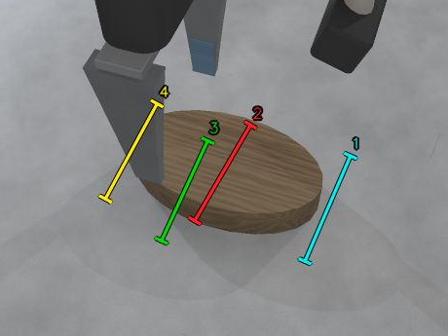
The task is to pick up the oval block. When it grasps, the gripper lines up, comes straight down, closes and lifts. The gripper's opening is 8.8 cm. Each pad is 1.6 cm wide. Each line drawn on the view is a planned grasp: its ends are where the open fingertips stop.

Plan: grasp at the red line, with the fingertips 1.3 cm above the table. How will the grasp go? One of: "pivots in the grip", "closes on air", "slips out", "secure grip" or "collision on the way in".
secure grip
